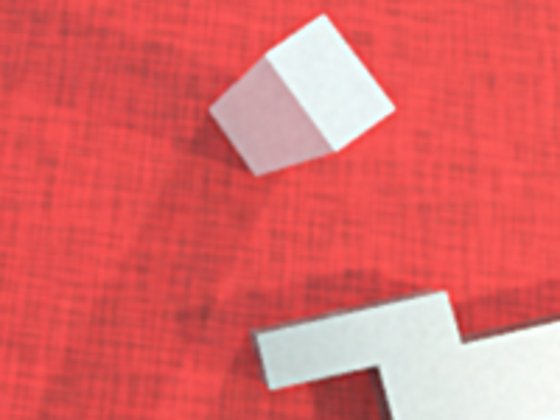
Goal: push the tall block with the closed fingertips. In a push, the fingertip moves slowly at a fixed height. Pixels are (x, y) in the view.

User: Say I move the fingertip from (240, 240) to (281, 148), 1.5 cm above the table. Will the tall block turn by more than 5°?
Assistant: Yes.
